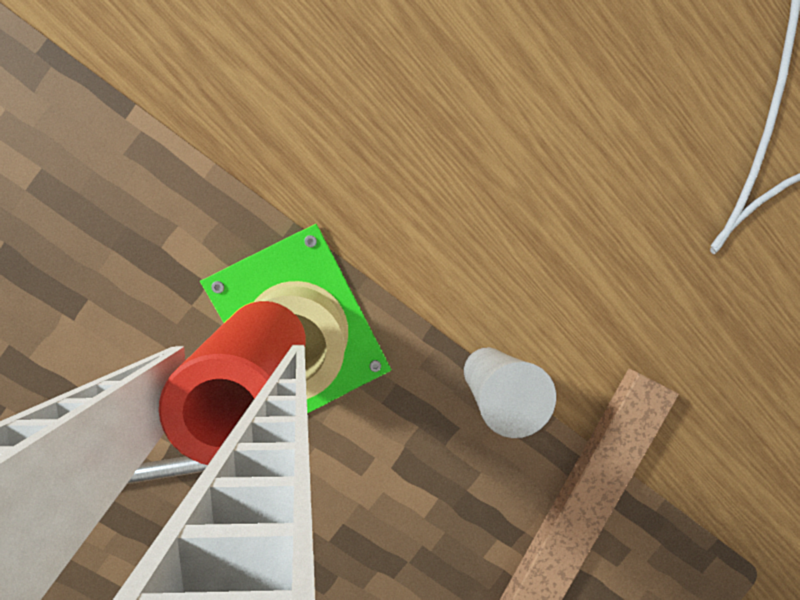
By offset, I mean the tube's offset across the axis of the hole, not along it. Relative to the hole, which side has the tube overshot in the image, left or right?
Left
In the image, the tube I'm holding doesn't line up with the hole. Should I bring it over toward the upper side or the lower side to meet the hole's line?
lower
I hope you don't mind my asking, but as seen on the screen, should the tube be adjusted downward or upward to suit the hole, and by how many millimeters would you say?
Downward, 7 mm
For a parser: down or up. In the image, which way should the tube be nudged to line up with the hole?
down
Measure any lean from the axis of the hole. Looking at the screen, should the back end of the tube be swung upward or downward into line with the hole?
upward
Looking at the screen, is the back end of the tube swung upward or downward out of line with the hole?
downward
